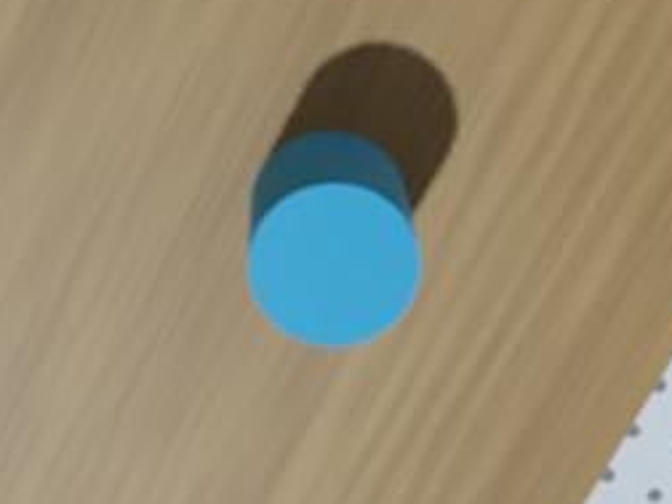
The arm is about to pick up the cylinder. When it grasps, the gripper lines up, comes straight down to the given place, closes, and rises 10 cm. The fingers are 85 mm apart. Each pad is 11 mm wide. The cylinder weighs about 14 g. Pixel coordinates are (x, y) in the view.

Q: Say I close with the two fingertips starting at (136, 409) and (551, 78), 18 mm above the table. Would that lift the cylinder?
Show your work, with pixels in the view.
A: Way in: clear.
The fingers overlap it by 11 mm from their tips.
Width at the pads: 25 mm
Once gripped, the pads press on it head-on.
Weight: about 14 g
Center of mass: (330, 235), 1 mm horizontally from the middle of where it's gripped
The pads can hold that.
Answer: Yes
